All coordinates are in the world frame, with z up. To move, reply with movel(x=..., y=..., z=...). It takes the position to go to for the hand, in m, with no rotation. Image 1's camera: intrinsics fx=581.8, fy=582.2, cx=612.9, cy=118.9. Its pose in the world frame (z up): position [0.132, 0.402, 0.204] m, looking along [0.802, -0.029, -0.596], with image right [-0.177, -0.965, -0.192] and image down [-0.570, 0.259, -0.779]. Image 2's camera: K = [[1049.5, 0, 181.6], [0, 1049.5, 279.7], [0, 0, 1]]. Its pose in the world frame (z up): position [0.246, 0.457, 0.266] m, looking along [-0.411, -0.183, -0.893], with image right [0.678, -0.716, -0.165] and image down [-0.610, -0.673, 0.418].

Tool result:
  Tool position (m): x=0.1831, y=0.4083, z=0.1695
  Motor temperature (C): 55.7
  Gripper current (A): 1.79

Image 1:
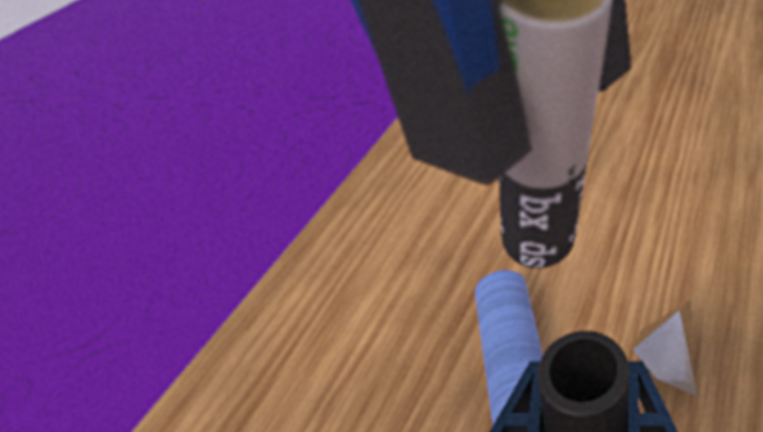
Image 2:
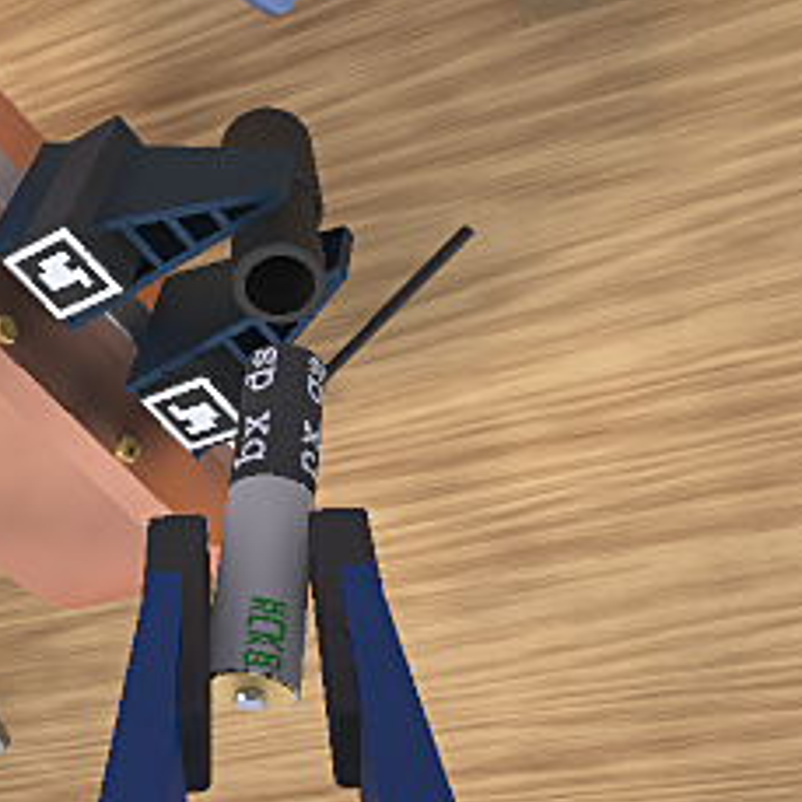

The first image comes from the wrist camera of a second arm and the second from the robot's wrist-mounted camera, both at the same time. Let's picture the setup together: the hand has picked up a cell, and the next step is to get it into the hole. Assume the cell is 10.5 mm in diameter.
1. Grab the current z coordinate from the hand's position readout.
0.1695 m
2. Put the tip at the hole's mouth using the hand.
movel(x=0.1794, y=0.4091, z=0.1400)
